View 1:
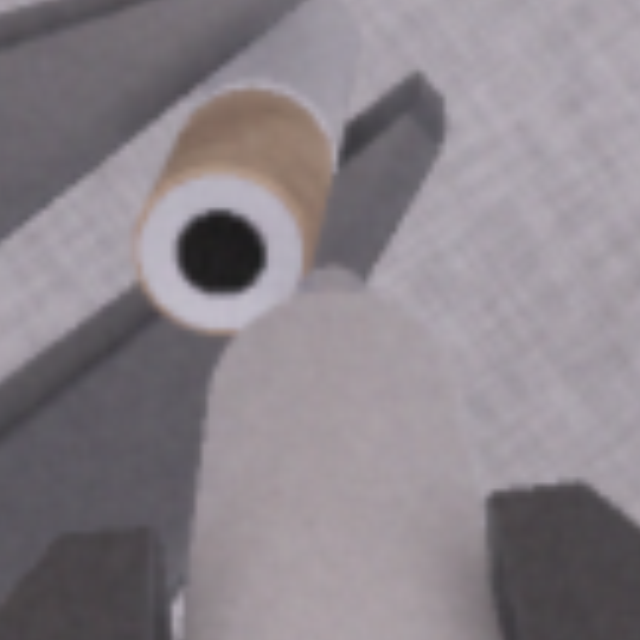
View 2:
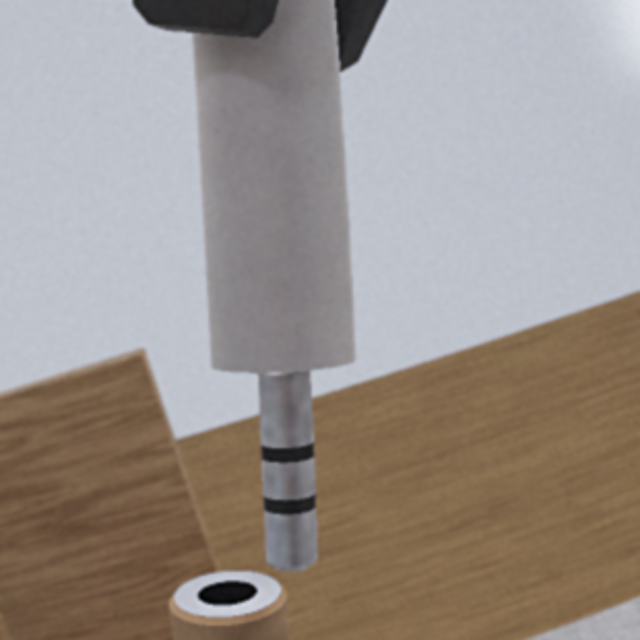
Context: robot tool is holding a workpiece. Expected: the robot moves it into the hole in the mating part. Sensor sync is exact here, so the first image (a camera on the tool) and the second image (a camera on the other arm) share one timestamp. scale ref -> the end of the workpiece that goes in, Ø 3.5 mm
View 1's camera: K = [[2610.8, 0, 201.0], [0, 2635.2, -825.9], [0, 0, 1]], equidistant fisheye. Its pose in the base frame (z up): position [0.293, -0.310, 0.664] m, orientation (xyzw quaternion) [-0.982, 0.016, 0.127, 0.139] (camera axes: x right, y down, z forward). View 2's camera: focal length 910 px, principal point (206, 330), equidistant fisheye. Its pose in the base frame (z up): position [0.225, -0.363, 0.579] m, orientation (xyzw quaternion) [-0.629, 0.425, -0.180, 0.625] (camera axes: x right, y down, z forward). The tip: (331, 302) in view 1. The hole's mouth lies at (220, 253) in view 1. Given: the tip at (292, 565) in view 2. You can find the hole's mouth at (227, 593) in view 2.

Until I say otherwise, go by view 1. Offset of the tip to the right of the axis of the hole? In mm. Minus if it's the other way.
+5.1
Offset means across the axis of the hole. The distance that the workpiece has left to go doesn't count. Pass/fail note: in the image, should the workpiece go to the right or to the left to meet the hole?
To the left
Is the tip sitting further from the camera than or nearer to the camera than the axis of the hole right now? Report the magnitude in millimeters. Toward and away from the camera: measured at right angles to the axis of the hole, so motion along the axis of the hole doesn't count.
Further, 0.7 mm
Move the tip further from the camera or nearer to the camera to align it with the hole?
Nearer
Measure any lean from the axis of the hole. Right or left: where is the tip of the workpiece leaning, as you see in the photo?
left
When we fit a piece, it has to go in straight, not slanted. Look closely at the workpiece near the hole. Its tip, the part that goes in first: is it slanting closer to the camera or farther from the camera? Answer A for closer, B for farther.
B
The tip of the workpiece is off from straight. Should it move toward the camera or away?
toward
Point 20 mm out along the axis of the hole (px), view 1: (163, 411)
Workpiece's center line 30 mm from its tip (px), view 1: (338, 572)
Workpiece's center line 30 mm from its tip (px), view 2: (270, 118)
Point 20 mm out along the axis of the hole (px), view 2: (199, 290)
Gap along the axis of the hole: 0.5 mm
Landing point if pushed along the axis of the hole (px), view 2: (292, 572)
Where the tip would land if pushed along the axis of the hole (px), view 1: (332, 298)
